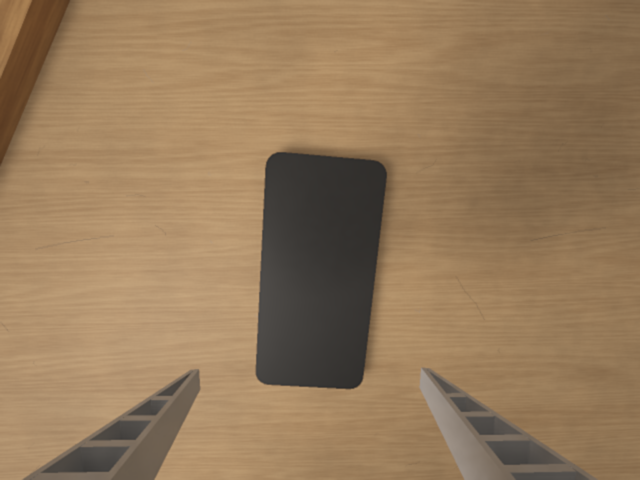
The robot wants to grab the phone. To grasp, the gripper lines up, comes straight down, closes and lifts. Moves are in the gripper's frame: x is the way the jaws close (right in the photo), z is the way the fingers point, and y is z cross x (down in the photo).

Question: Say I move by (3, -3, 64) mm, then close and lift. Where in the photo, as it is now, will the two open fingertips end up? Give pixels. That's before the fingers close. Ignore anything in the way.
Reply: (249, 303) and (384, 303)

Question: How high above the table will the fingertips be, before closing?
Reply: 5 mm

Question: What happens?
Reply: It's held firmly, and lifts cleanly.
